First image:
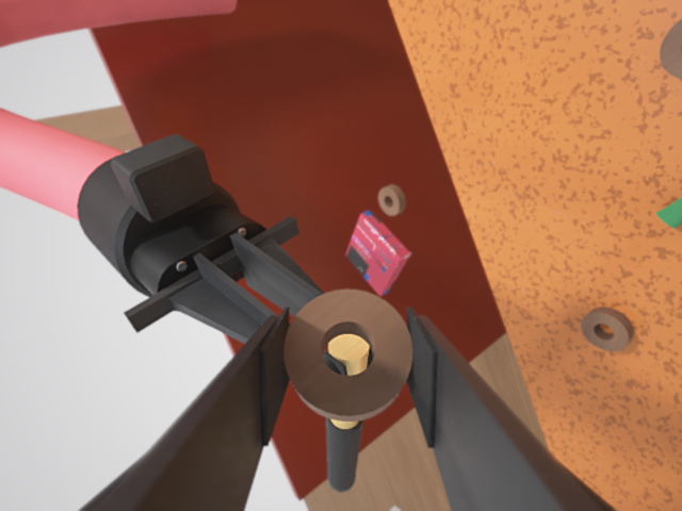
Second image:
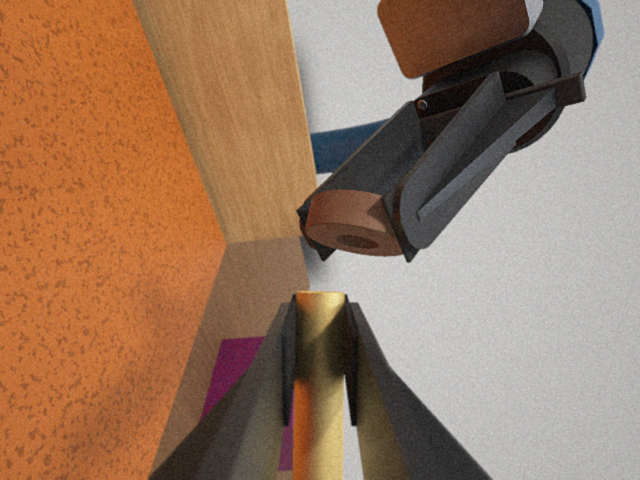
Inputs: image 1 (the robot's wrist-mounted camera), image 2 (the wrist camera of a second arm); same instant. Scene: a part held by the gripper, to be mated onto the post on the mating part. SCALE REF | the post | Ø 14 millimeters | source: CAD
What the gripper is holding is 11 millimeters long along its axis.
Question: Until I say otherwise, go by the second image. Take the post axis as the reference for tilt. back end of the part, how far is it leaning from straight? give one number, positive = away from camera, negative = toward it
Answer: +9°
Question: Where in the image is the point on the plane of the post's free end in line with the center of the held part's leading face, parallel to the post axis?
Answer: [356, 291]
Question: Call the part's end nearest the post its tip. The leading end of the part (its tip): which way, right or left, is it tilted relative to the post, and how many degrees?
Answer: Left, 10°
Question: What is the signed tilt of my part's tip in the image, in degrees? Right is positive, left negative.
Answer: -10°
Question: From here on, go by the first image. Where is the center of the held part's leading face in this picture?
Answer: [348, 358]
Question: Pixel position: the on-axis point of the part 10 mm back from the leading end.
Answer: [348, 348]
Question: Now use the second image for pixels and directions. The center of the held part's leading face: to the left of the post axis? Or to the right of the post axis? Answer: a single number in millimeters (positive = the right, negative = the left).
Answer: 11
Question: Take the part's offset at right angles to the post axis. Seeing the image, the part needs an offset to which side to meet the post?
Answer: The left
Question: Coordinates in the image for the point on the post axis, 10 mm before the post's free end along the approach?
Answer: [321, 257]
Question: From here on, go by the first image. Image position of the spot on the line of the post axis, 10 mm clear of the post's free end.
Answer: [350, 325]
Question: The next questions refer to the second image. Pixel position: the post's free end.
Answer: [320, 292]
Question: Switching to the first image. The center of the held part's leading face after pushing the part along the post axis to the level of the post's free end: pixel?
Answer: [346, 383]
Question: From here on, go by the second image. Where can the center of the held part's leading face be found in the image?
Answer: [356, 242]
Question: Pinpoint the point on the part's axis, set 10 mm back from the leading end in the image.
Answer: [361, 213]
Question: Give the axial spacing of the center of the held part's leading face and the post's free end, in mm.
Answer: 16 mm
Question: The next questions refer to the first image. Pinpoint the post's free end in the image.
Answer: [349, 341]
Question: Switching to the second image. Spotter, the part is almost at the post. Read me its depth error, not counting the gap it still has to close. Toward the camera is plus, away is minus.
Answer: -10 mm
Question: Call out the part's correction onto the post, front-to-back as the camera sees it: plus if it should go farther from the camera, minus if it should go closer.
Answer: -10 mm
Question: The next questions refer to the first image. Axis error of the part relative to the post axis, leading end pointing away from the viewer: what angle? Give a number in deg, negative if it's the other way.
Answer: 14
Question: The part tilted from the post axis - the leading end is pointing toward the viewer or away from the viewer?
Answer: Away
